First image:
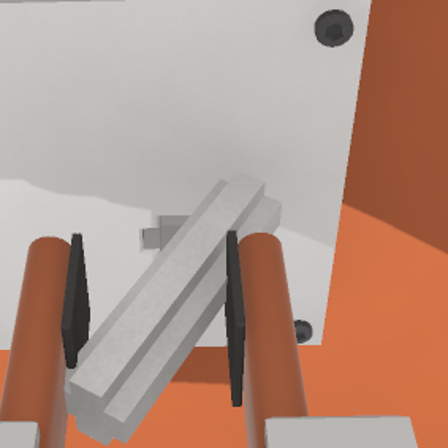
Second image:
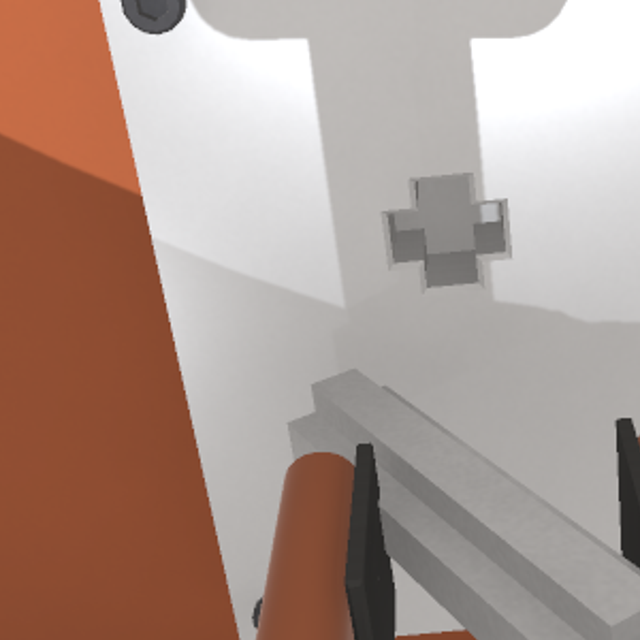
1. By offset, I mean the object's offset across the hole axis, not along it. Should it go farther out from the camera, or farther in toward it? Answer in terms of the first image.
Farther out from the camera, 16.8 mm.
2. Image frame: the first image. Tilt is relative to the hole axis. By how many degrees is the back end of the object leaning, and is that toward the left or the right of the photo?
31°, toward the left.
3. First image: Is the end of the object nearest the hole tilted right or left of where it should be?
right
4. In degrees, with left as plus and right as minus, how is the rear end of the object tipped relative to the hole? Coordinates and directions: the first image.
+31°
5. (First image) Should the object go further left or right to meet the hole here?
left
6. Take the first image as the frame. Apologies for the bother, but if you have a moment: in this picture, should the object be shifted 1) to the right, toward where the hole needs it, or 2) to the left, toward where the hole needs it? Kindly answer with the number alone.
2
